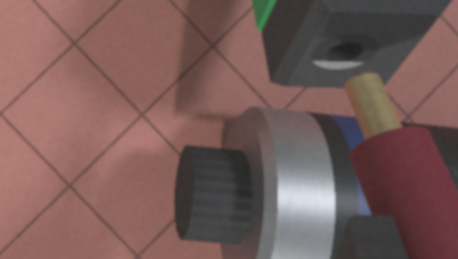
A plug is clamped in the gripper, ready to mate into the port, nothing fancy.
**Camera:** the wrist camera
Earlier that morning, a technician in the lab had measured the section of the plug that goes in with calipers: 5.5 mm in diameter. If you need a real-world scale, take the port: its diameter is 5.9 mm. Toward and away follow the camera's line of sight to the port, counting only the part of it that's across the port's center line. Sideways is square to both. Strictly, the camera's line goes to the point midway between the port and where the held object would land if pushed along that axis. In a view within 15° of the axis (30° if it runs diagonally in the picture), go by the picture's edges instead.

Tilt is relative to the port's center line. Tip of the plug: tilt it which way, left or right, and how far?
7.4° to the right
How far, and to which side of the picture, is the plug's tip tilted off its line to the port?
7.4° to the left
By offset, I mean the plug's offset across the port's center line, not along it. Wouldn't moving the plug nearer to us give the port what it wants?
No
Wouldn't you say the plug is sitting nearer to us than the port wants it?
Yes
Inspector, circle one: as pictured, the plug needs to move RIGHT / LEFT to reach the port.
Left
